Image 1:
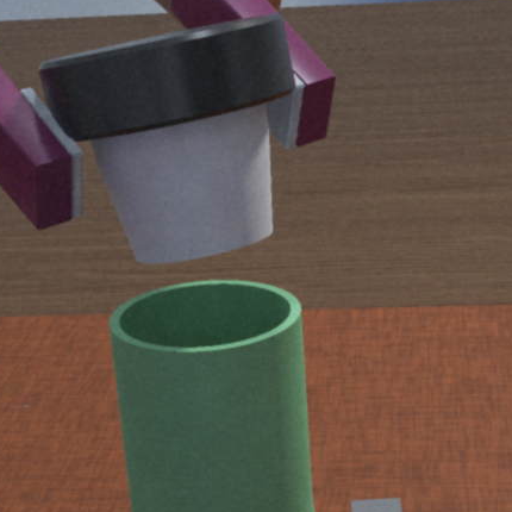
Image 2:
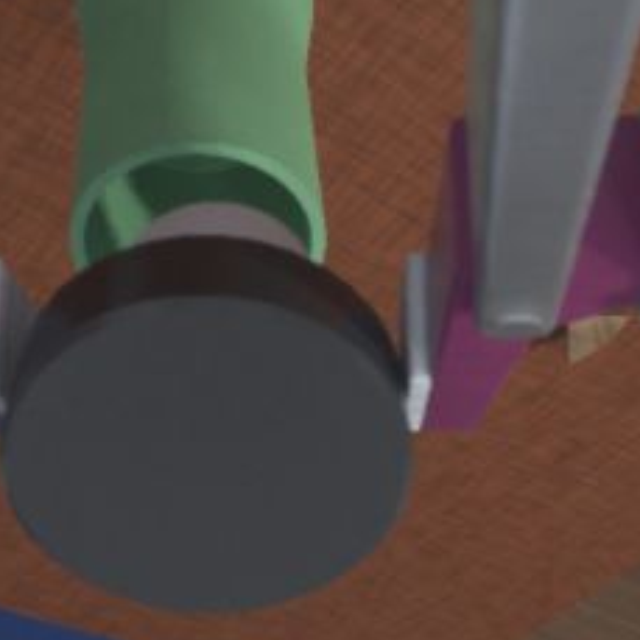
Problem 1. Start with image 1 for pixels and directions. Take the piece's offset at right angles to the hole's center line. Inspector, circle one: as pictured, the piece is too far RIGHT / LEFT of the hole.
Right

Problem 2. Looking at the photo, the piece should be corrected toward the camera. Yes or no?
Yes

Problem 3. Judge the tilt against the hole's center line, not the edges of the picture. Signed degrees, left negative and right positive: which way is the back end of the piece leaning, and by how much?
-7.2°

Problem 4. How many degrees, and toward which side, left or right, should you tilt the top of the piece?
7.2 degrees, right

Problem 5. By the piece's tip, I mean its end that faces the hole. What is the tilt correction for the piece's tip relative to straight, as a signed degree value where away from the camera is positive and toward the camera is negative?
+9.5°

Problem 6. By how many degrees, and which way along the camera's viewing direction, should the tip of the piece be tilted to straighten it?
9.5° away from the camera
